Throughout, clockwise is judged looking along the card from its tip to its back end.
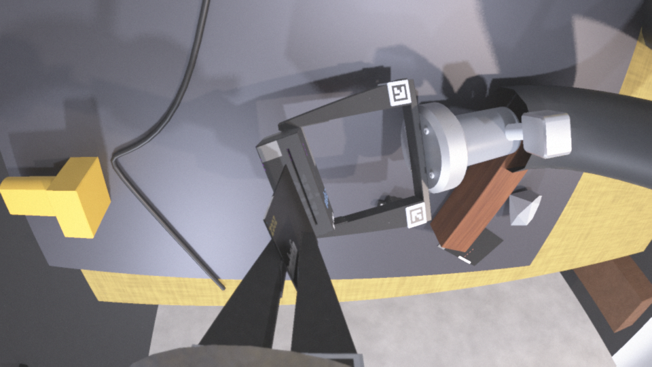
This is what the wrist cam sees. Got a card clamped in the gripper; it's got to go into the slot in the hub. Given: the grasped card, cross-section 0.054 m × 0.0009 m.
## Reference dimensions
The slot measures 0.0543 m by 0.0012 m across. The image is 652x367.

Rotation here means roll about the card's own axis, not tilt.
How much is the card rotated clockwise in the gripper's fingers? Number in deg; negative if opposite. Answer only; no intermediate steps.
22
